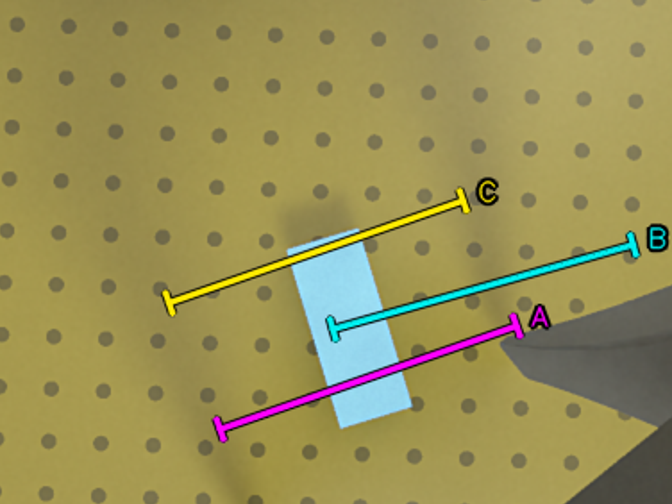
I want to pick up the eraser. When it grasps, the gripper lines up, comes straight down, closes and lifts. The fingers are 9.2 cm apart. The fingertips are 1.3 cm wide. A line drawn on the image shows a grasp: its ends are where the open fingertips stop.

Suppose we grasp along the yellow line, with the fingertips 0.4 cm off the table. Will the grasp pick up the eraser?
Yes.
